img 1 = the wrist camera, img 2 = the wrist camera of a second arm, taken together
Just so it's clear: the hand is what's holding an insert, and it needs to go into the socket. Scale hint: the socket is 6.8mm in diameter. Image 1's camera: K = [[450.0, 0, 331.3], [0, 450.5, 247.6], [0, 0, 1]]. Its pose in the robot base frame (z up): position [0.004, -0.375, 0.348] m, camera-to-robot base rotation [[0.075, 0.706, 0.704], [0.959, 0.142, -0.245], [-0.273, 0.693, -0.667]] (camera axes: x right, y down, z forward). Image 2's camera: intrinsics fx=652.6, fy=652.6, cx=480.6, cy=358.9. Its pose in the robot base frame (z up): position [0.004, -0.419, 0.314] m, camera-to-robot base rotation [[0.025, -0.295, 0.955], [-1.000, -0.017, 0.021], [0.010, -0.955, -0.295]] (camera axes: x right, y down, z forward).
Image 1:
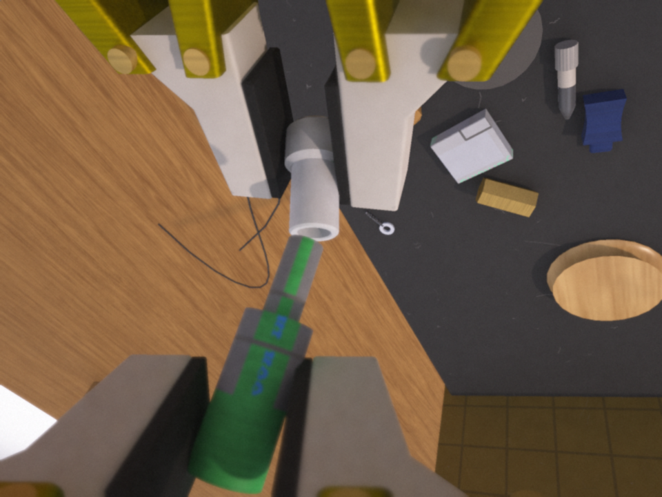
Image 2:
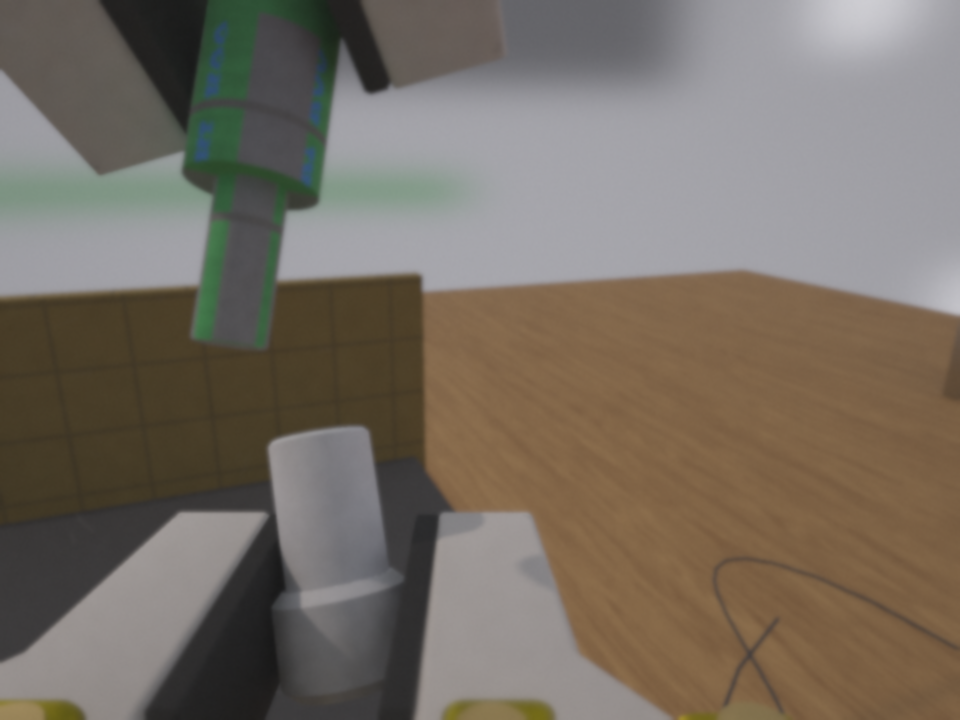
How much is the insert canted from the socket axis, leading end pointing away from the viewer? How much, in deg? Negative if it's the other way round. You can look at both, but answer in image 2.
+8

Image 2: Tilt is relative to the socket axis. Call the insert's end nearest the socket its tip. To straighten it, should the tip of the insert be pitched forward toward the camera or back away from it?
The tip should be pitched forward toward the camera.

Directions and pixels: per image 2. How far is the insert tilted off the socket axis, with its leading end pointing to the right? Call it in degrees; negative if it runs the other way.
-14

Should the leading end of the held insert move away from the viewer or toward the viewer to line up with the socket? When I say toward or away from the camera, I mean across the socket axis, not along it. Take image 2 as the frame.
Away

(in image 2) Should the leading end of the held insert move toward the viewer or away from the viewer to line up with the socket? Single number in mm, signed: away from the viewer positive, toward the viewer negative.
+13.6

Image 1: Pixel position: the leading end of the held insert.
(306, 242)

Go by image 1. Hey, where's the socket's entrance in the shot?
(313, 233)

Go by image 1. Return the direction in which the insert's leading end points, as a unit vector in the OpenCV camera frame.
[0.30, -0.90, 0.31]

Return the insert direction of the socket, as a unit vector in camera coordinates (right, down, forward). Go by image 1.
[0.01, -0.95, 0.31]

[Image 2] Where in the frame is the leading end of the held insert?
(229, 344)

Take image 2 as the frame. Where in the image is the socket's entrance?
(318, 435)

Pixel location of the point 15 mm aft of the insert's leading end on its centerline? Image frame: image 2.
(255, 168)

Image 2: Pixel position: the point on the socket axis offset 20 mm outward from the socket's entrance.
(293, 252)

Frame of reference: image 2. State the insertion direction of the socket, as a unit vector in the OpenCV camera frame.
[0.18, 0.97, -0.18]

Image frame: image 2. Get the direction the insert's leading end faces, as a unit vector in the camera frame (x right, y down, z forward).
[-0.10, 0.99, -0.11]

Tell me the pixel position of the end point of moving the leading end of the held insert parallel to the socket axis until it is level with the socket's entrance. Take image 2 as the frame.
(239, 429)

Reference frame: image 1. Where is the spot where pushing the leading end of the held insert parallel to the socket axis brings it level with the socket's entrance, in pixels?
(307, 203)

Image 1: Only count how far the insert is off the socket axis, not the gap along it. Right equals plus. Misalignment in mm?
-1.3 mm

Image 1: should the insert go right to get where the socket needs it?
yes
